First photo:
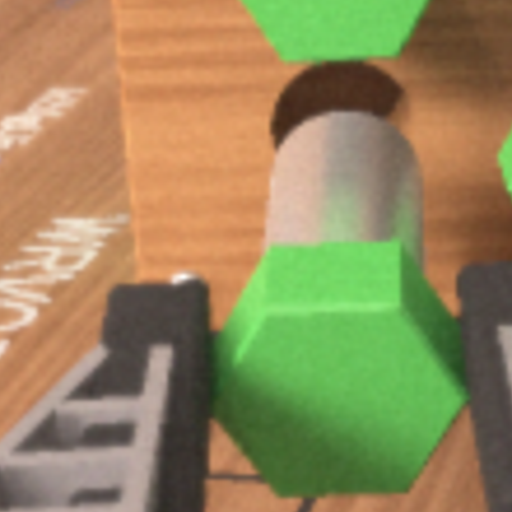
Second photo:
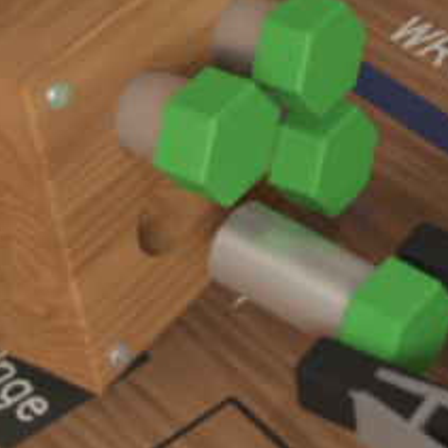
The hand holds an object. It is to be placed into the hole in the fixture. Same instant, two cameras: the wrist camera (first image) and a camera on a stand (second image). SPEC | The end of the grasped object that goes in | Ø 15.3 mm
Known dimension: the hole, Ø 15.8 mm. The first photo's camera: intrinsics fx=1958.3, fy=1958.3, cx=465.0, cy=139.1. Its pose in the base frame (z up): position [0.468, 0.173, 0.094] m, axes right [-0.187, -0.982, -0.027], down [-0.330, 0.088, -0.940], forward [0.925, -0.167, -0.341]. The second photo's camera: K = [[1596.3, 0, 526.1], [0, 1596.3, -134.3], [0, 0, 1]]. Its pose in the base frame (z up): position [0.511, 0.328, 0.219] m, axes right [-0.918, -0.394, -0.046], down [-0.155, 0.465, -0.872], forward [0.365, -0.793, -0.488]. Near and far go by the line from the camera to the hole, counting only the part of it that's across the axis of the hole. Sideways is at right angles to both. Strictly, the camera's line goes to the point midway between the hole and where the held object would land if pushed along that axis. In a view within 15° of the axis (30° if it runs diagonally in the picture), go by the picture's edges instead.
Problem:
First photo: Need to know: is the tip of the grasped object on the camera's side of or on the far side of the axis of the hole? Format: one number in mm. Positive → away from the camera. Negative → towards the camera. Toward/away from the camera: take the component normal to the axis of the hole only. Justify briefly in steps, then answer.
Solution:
The first photo: tip at (347, 179), hole at (343, 127)
The second photo: tip at (237, 241), hole at (166, 214)
Let g be the gap along the axis, d the offset away from the first photo's camera, and s the offset to the right in the first photo
s ≈ 0.0 mm
In the first photo it looks 5.3 mm out along the axis: 0.33 g + 0.94 d = 5.3
In the second photo it looks 13.4 mm out along the axis: 0.82 g + 0.45 d + 0.35 s = 13.4
Solving: g = 16.4 mm, d = -0.1 mm
Answer: -0.1
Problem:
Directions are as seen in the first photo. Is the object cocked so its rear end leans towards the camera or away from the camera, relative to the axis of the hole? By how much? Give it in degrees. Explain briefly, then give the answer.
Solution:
If it were straight, the object would be seen about 21° from end-on
It's seen about 28° from end-on
Its rear end leans 28 - 21 = 7° away from the camera, so its tip points towards the camera
Answer: Away, 7°
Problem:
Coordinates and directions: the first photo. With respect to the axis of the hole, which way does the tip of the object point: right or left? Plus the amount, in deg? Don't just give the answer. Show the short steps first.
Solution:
Tip at (347, 179)
30 mm back along its center line: (340, 337)
If it were straight, that would be at (357, 301)
The difference has a component of 19.8 px left
At about 11.46 px/mm, that's 19.8 / 11.46 = 1.7 mm
Its rear end leans asin(1.7 / 30) = 3° that way, so its tip points right
Answer: Right, 3°
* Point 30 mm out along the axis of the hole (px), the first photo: (351, 232)
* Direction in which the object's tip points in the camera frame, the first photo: [-0.03, -0.45, 0.89]
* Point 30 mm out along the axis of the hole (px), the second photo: (298, 265)
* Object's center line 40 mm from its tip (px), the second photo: (418, 341)
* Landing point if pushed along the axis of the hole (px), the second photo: (166, 213)
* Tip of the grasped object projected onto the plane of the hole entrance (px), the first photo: (343, 125)
